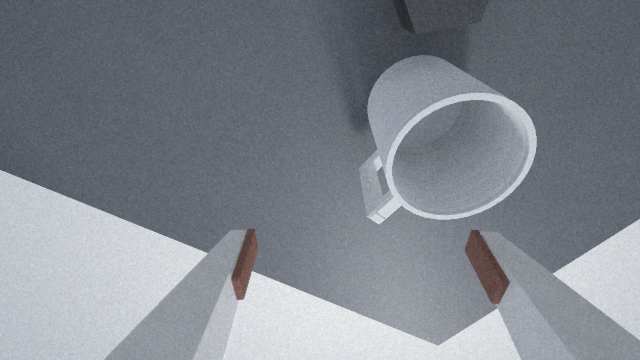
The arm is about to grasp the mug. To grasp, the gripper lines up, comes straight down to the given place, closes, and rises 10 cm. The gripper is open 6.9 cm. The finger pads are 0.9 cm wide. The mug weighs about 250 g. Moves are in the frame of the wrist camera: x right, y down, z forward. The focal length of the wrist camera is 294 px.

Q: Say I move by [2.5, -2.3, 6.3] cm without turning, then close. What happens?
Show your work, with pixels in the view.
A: Open fingertips: [327, 173] and [454, 173]
Their height above the table: 10.9 cm
Way in: clear.
Between the pads: nothing. They close 0.9 cm short of it.
Answer: The fingers miss it, and close on air.

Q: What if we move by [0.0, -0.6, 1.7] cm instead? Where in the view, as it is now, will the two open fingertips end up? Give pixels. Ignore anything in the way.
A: [267, 213] and [445, 214]

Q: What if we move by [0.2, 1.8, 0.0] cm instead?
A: [264, 292] and [474, 295]

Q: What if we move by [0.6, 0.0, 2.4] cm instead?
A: [283, 226] and [451, 227]

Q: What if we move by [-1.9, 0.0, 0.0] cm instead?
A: [200, 238] and [409, 239]

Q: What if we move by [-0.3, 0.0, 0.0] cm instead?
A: [246, 238] and [456, 239]

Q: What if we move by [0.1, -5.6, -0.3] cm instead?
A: [259, 67] and [475, 64]

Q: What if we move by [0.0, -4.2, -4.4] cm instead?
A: [205, 56] and [593, 51]
